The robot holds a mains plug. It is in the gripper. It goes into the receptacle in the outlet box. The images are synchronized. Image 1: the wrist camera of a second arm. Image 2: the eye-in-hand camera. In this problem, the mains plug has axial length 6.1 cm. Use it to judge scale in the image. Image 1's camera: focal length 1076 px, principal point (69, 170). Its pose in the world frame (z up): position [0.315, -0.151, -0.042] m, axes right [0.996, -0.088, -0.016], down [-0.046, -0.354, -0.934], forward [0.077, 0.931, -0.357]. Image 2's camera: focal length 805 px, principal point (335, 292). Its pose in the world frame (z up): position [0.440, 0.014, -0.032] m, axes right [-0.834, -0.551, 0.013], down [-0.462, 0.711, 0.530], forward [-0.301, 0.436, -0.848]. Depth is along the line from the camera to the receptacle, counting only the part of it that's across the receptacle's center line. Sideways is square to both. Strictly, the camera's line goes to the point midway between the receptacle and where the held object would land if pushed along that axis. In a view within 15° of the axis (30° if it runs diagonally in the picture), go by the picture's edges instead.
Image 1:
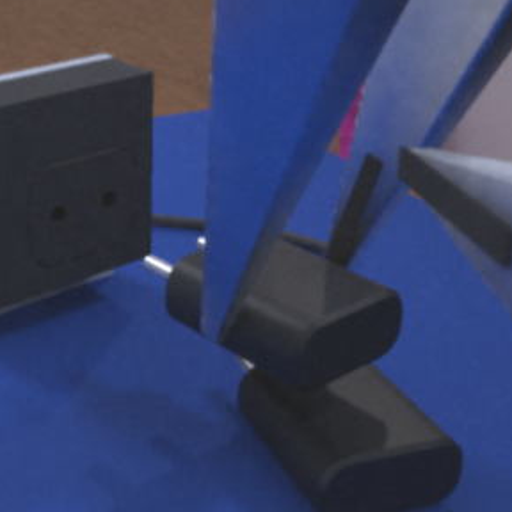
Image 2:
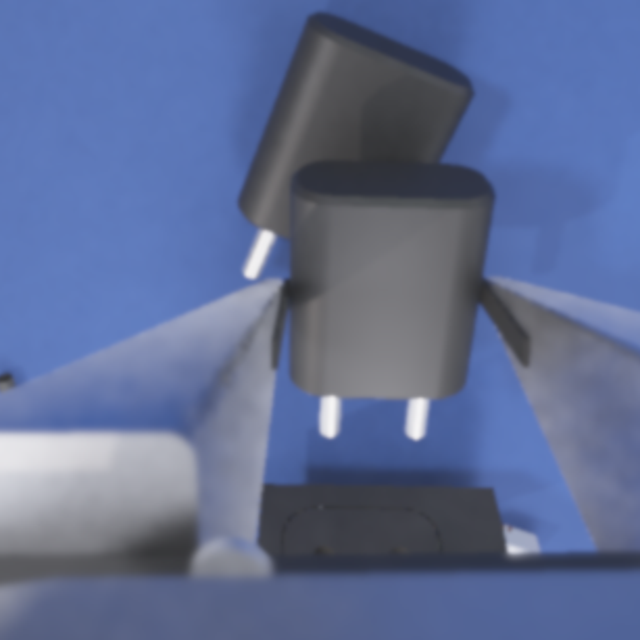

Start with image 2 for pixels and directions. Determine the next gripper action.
It's lined up and straight, so push it straight in.
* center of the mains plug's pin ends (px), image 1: (175, 252)
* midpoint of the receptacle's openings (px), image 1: (84, 207)
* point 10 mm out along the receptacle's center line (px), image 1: (105, 217)
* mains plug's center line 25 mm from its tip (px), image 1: (241, 285)
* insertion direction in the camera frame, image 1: [-0.59, -0.28, 0.76]
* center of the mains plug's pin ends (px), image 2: (372, 431)
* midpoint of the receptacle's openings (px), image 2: (362, 555)
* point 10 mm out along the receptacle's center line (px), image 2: (364, 527)
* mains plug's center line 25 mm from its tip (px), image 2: (380, 339)
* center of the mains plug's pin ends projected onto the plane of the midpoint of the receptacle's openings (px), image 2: (362, 555)
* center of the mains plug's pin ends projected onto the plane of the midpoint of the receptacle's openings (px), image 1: (84, 207)
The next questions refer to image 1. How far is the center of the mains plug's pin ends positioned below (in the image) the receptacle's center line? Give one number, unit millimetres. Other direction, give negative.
0.0
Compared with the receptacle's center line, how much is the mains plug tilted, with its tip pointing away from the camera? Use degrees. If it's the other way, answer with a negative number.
0
